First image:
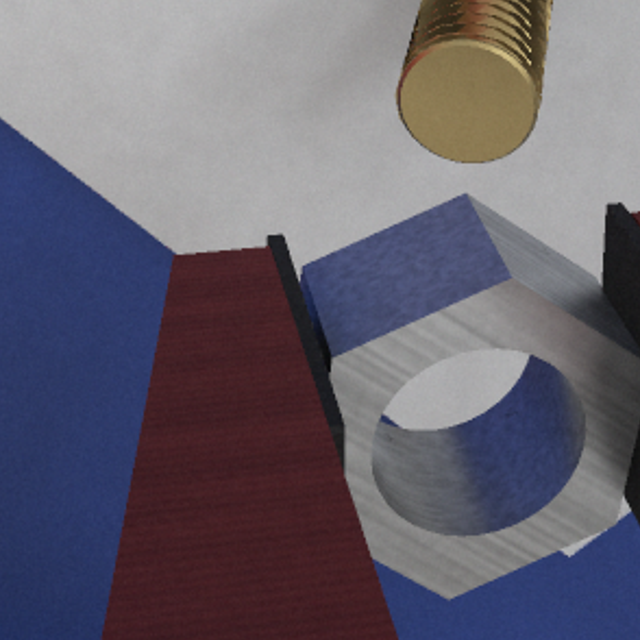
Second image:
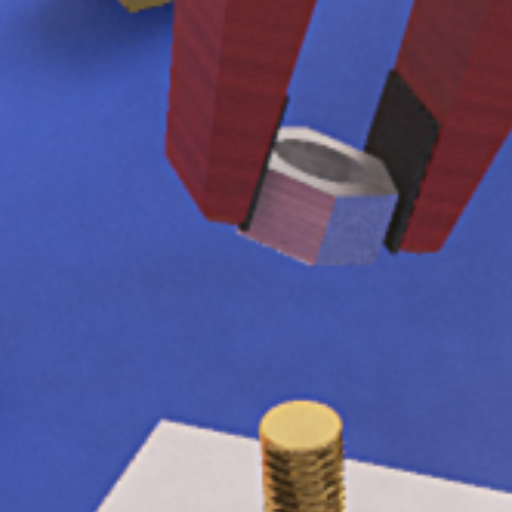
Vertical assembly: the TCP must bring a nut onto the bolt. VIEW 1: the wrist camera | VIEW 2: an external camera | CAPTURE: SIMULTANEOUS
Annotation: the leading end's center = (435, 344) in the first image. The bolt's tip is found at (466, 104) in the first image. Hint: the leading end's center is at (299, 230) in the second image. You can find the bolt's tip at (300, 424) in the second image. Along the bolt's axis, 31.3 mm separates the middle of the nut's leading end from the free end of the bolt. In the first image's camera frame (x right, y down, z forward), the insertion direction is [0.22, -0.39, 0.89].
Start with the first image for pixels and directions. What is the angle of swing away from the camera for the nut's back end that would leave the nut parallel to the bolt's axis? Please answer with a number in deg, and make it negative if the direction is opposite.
7

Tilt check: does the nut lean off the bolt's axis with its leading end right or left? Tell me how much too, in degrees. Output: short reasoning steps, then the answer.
Leading end at (435, 344)
10 mm back along its center line: (478, 442)
If it were straight, that would be at (416, 452)
The difference has a component of 59.5 px right
At about 17.35 px/mm, that's 59.5 / 17.35 = 3.4 mm
Its back end leans asin(3.4 / 10) = 20° that way, so its leading end points left
=> 20 degrees left
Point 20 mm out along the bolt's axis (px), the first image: (438, 246)
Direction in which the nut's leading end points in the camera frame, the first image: [-0.15, -0.32, 0.94]
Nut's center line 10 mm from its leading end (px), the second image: (320, 162)
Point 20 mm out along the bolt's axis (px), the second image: (294, 305)
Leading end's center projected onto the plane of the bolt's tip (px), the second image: (307, 420)
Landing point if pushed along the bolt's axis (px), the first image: (481, 101)
